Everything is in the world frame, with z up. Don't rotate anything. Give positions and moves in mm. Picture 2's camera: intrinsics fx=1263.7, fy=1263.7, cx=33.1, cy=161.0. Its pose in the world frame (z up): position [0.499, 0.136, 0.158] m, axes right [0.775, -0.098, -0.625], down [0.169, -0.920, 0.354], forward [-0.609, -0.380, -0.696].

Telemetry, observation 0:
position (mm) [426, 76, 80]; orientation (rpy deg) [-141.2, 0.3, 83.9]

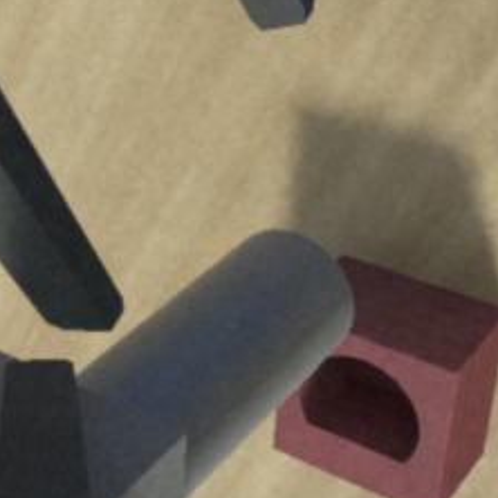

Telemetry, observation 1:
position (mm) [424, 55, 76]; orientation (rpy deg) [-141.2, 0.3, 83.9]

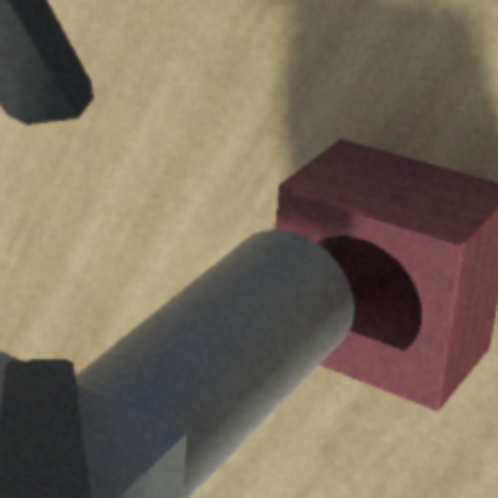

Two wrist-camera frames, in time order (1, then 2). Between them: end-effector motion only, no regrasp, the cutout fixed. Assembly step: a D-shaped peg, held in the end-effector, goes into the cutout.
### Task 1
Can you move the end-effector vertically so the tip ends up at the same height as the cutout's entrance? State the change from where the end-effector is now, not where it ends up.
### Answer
[0, 0, -8]

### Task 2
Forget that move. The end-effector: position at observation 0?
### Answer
[426, 76, 80]

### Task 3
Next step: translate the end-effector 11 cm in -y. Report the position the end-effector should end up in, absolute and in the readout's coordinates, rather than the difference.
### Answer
[424, -55, 76]
